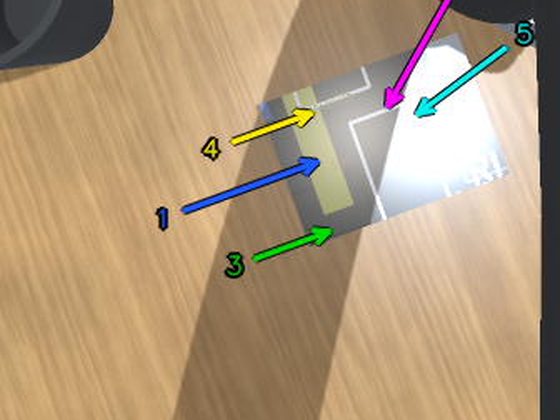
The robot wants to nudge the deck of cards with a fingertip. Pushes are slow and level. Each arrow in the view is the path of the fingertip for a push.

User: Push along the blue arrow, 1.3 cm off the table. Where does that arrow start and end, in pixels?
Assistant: From (184, 210) to (316, 162)

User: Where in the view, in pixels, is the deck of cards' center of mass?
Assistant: (383, 138)

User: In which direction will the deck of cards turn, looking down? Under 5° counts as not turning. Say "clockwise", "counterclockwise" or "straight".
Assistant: straight
